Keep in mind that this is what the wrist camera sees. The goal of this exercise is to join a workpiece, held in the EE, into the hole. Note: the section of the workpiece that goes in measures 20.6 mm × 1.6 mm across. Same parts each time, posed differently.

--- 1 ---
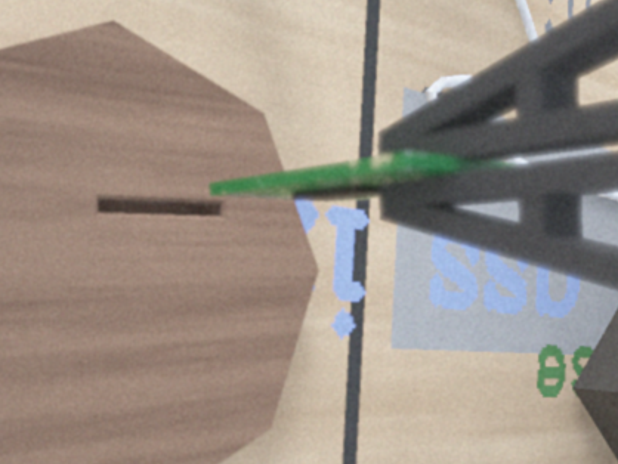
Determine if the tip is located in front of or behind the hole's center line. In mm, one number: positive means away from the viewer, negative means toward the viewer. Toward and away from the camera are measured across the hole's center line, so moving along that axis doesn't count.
-0.1

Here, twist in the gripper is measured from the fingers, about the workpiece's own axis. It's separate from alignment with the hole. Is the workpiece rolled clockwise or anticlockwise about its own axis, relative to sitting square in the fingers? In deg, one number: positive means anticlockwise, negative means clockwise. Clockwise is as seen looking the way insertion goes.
0

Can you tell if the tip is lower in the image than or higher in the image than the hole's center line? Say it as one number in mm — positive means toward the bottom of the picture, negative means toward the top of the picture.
0.0

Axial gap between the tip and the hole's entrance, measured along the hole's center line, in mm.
29.6 mm

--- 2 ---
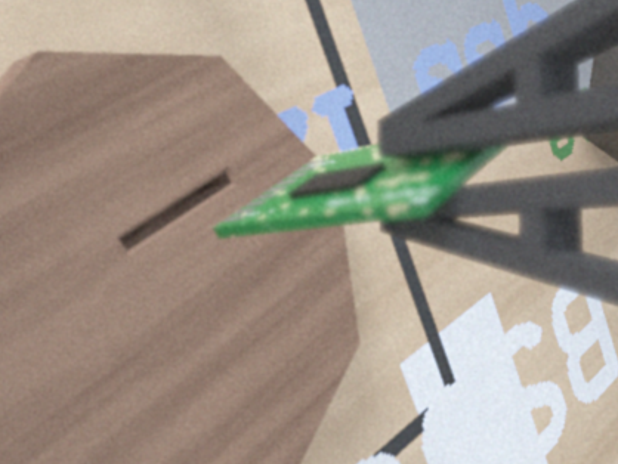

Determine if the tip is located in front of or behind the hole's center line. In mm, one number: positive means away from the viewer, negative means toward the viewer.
0.0

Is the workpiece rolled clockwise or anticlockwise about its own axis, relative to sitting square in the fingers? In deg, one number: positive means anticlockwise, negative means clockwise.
30

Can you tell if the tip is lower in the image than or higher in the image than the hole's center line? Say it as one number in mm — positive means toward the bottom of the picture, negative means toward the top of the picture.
0.0

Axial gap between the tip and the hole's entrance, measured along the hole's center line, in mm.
21.4 mm

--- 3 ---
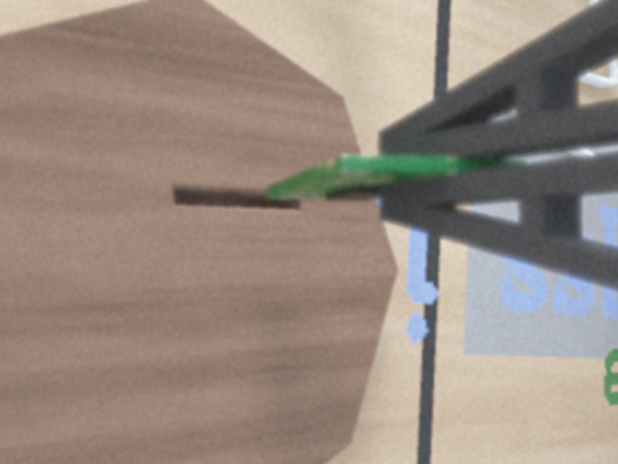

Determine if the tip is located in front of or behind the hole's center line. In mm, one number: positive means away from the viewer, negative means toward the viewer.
8.5

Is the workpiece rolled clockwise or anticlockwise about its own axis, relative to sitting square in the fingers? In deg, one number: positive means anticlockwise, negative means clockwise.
0

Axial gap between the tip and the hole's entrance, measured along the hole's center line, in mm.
11.0 mm

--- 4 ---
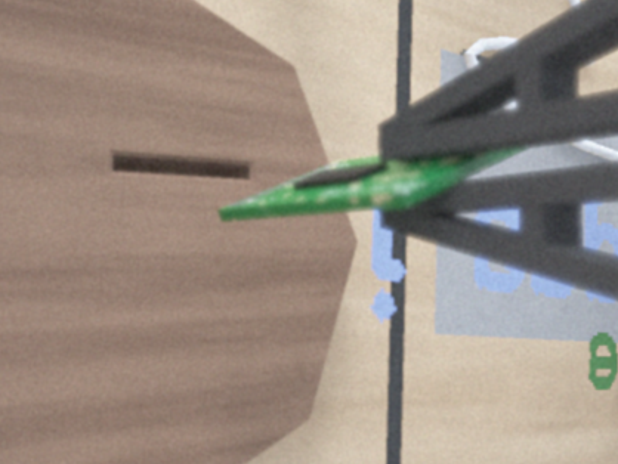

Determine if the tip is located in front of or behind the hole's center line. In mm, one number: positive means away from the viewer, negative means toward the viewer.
5.7

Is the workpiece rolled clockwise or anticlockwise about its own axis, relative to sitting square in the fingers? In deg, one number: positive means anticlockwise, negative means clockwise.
21

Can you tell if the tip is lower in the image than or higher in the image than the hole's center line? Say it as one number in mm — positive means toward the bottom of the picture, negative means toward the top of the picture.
5.6

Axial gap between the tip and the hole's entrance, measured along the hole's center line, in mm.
12.2 mm
